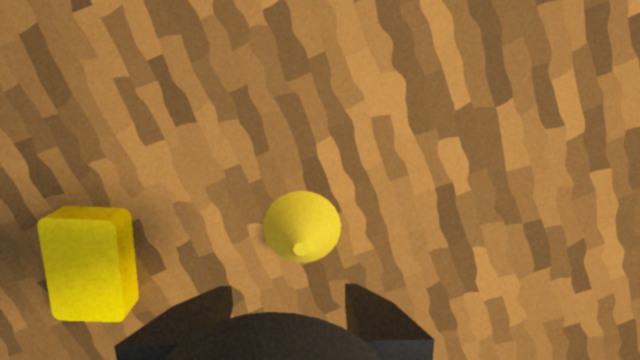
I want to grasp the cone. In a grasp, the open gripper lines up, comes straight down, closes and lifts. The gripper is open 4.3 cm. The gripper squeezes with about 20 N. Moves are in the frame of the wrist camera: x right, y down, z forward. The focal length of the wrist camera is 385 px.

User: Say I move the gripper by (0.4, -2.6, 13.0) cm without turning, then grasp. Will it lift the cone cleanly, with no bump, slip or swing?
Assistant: No

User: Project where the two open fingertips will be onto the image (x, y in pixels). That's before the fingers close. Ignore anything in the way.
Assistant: (279, 204) and (339, 203)

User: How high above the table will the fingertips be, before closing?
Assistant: 0.9 cm
